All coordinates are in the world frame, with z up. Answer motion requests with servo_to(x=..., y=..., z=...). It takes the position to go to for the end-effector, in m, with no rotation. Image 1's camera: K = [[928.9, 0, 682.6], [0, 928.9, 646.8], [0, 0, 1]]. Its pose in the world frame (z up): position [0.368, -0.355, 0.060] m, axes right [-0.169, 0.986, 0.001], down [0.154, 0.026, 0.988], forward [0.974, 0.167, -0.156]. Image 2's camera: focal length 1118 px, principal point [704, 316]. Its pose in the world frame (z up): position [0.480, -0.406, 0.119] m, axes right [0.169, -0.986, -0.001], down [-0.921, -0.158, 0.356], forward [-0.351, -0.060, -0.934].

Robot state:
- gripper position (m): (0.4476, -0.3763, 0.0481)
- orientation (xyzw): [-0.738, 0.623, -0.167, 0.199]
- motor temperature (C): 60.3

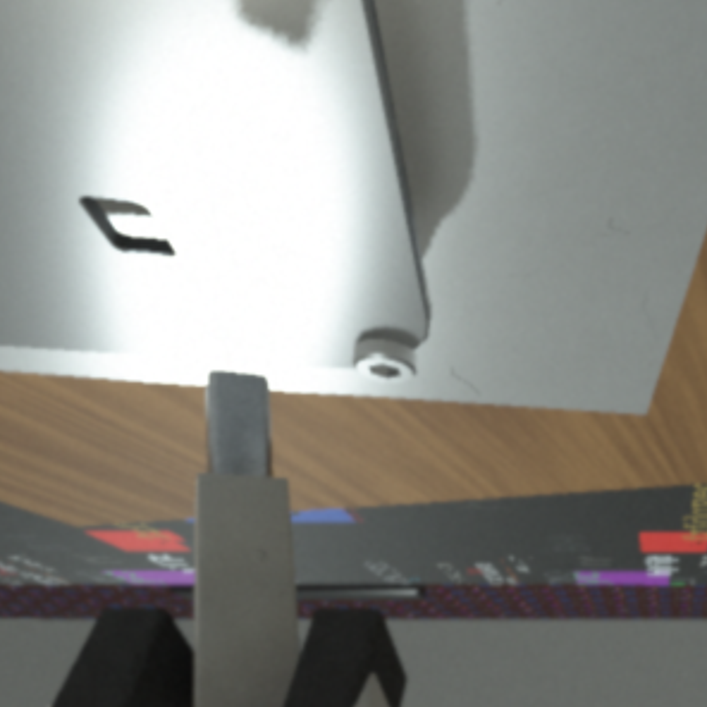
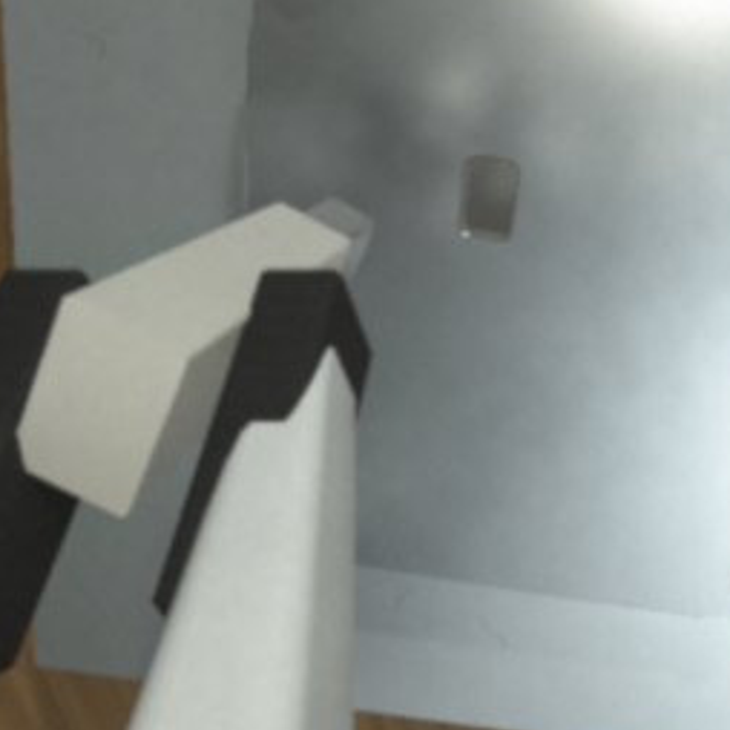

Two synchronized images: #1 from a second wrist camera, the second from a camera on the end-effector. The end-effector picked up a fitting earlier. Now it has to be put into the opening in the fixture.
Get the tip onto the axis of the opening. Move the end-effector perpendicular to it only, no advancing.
servo_to(x=0.4494, y=-0.3864, z=0.0481)

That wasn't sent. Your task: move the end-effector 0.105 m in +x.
servo_to(x=0.5526, y=-0.3763, z=0.0481)
